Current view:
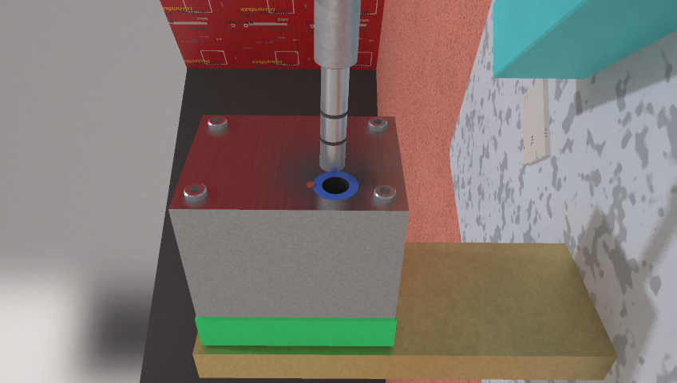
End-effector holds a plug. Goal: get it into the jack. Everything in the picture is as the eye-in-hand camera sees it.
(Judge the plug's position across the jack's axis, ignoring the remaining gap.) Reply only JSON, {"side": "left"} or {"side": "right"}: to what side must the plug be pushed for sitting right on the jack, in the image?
{"side": "right"}
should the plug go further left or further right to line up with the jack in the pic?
further right
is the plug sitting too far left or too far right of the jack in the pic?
too far left
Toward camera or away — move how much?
3.9 mm toward the camera.
